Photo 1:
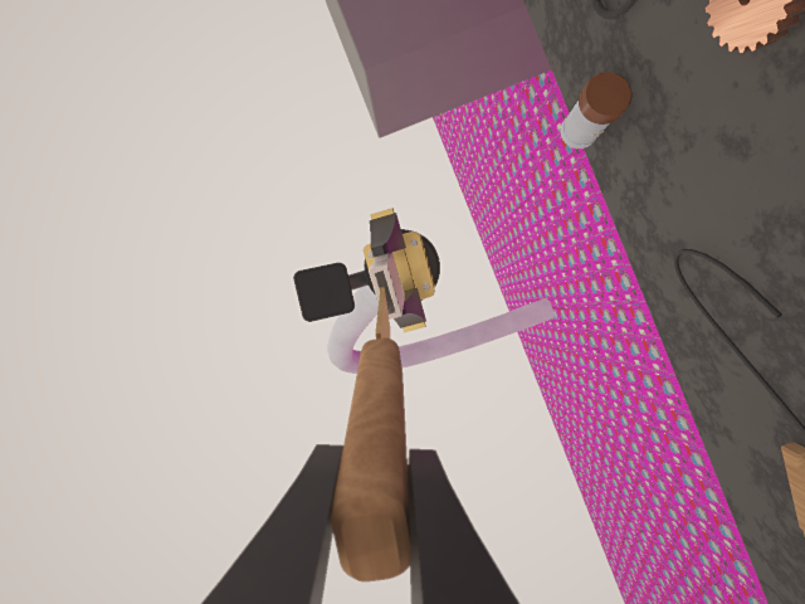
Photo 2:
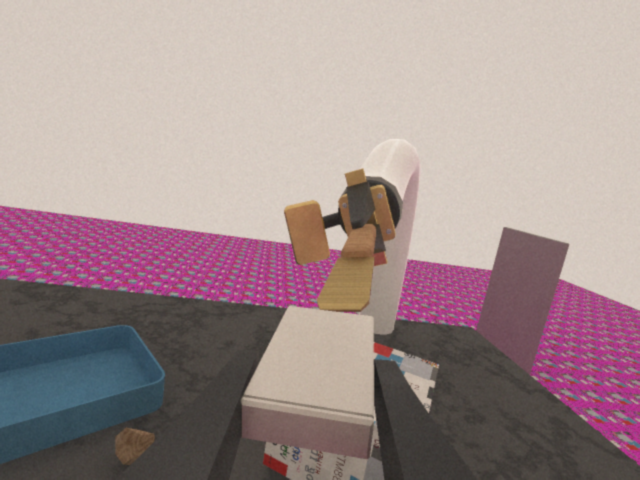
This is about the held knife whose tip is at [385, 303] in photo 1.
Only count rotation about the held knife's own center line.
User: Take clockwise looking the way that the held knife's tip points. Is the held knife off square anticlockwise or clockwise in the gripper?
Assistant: anticlockwise
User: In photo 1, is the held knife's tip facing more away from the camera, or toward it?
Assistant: away
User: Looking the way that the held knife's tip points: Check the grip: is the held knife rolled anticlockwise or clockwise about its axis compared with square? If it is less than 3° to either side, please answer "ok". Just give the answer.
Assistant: anticlockwise
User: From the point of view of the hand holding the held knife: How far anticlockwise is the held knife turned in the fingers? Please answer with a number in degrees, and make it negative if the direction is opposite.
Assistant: +11.8
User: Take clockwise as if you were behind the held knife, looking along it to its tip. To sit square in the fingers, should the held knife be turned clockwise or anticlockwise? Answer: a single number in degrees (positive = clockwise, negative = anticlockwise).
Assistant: +11.8
